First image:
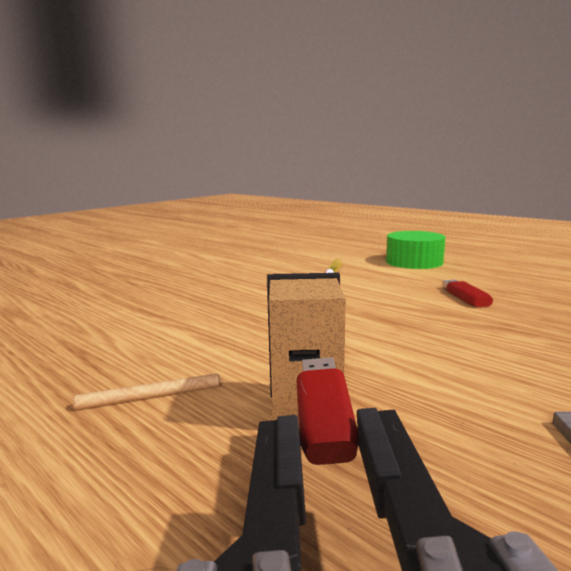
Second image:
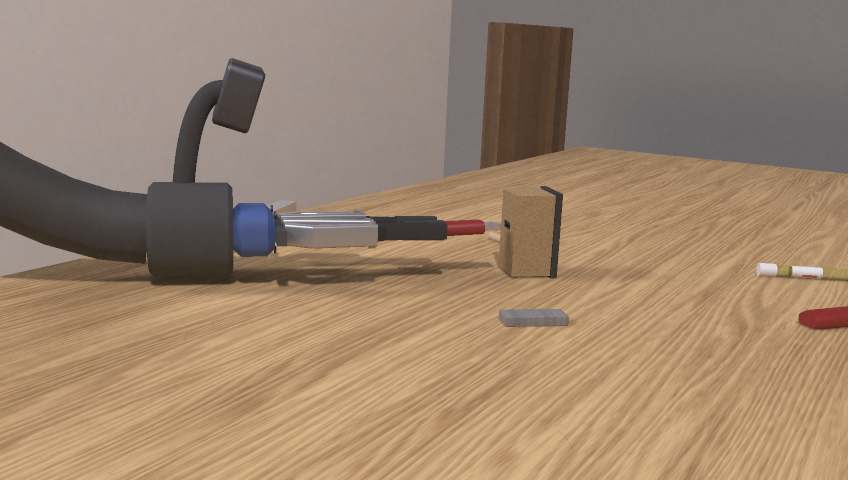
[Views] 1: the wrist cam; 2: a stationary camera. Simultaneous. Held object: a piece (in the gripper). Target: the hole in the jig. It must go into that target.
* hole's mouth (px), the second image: (507,224)
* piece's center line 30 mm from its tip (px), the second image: (456,227)
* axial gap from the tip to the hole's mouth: 8.0 mm
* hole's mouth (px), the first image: (304,355)
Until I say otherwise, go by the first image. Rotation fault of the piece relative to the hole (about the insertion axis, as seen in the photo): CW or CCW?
CCW
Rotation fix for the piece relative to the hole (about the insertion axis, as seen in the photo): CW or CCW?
CW
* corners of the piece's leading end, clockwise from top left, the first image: (301,359), (333,356), (334,367), (302,369)
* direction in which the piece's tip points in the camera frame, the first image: [-0.01, -0.33, 0.94]
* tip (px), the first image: (318,363)
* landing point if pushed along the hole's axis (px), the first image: (316,354)
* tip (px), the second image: (498,225)
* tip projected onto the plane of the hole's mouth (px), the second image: (509,225)
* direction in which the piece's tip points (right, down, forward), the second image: [0.98, -0.05, 0.21]
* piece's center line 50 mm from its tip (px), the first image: (331,450)
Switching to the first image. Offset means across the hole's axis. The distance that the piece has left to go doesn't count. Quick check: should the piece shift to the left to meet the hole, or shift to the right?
It should shift to the left.
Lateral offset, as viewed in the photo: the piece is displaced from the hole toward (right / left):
Right
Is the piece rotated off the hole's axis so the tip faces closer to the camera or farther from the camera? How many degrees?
closer, 3°
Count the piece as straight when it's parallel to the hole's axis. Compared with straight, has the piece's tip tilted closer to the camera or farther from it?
Closer to the camera.
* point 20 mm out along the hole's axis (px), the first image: (307,379)
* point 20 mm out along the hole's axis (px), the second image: (479,224)
